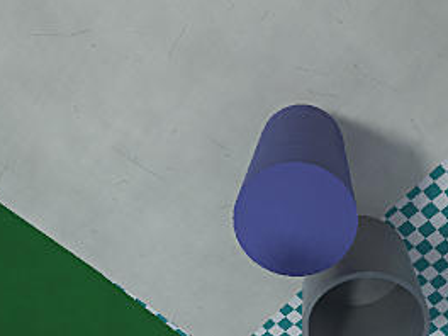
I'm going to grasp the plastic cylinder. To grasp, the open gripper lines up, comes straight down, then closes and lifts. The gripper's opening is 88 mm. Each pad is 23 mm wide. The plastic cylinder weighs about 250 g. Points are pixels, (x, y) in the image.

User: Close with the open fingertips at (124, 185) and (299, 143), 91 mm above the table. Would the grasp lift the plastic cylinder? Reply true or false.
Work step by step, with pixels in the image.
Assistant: Way in: a finger hits the plastic cylinder at (302, 162).
Answer: false
